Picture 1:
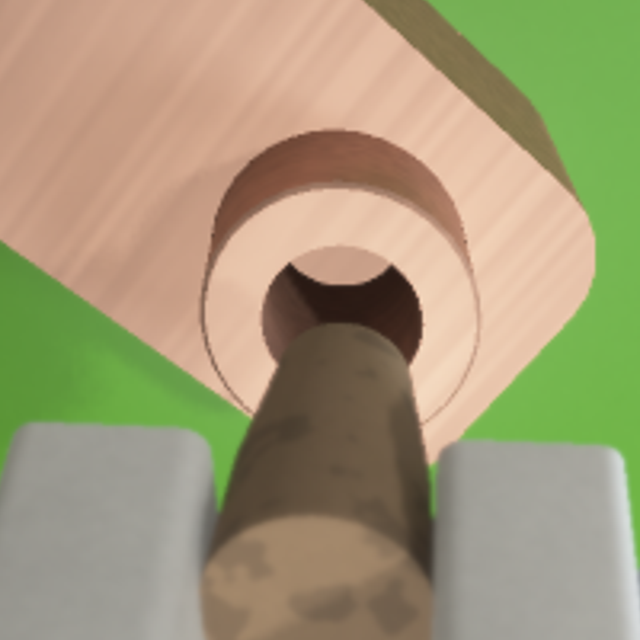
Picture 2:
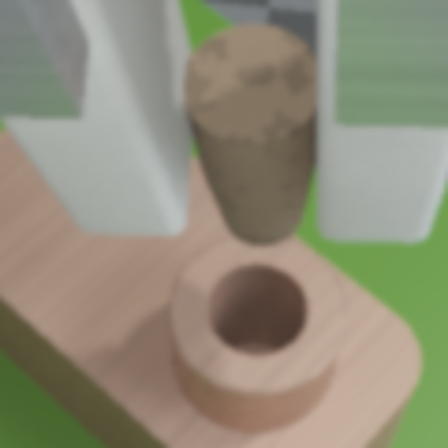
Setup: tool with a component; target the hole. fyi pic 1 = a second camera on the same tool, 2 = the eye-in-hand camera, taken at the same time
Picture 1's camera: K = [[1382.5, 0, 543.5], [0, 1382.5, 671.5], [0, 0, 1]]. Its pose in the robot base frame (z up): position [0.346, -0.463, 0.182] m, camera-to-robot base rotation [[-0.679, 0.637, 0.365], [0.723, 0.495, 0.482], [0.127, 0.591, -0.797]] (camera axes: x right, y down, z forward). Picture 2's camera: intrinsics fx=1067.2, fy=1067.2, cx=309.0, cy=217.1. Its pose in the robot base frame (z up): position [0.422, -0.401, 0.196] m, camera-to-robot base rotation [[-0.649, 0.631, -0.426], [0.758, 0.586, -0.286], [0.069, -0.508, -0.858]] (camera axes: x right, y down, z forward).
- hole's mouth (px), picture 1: x=342, y=324
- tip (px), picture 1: x=344, y=385
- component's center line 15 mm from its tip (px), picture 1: x=329, y=513
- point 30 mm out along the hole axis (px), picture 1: x=348, y=521
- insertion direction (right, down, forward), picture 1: [-0.13, -0.59, 0.80]
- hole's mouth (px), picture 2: x=257, y=308
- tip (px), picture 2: x=263, y=210
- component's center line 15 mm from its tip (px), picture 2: x=257, y=137
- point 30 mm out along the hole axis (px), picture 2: x=266, y=172
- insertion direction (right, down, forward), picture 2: [-0.07, 0.51, 0.86]
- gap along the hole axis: 18 mm
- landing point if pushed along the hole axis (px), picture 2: x=258, y=285
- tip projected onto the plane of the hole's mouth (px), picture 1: x=341, y=284
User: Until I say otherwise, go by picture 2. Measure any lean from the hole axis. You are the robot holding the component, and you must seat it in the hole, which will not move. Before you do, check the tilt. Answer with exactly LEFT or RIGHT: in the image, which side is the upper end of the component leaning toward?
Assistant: LEFT
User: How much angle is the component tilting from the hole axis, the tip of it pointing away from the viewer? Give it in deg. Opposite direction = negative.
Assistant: 4.0
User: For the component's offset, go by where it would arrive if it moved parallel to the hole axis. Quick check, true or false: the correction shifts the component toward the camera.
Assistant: True
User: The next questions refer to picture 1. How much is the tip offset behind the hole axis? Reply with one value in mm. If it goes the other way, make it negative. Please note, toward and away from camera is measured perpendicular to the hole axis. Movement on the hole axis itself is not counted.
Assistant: -3
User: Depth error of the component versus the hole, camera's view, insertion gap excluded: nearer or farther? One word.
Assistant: nearer
